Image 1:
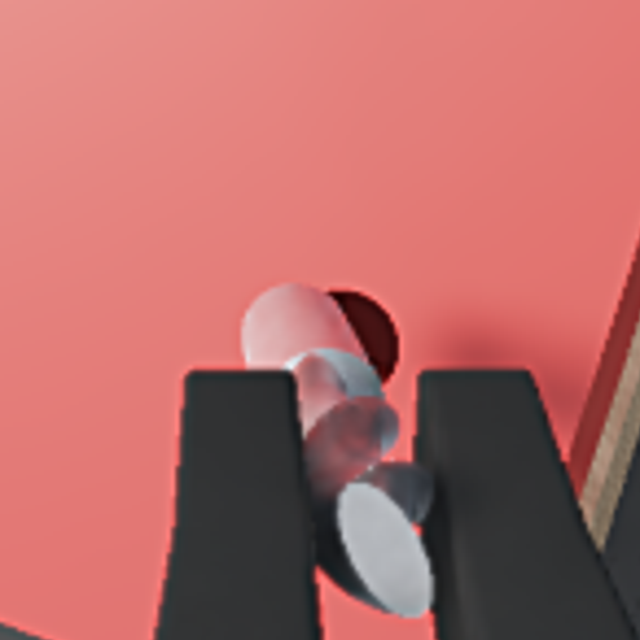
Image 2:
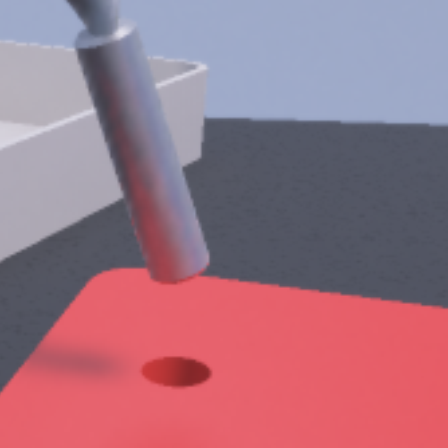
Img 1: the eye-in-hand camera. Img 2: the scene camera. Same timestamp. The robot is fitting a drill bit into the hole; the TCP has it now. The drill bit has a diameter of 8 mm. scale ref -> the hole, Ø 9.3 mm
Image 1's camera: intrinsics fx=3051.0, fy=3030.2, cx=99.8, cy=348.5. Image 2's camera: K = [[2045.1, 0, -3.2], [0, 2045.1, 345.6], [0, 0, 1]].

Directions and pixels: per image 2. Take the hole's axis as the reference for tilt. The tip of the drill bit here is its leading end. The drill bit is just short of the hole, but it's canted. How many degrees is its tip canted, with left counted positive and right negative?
-18.3°
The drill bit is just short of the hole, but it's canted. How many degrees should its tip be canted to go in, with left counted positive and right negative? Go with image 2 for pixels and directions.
+18.3°
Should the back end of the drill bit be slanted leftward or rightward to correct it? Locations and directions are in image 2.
It should be slanted rightward.
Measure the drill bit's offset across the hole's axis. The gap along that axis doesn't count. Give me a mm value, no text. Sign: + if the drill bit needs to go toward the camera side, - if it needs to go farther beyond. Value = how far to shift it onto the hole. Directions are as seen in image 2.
-3.4
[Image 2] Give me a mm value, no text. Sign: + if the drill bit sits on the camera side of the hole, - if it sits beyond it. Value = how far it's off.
3.4
